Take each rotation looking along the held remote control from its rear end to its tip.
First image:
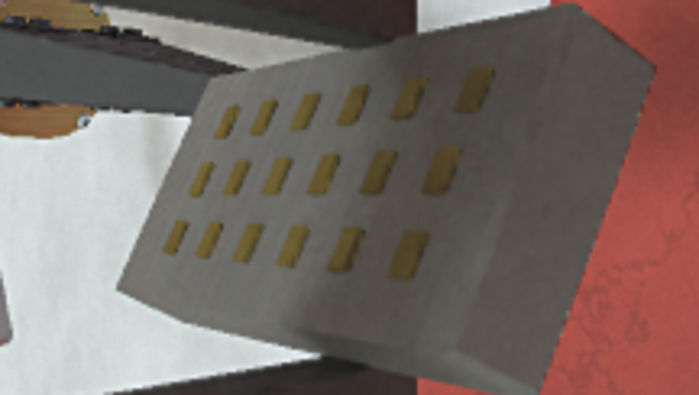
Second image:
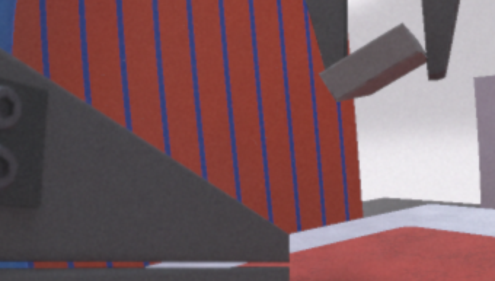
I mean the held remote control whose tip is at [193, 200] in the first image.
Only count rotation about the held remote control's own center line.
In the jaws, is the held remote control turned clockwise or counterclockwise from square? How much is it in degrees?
Clockwise, 26°
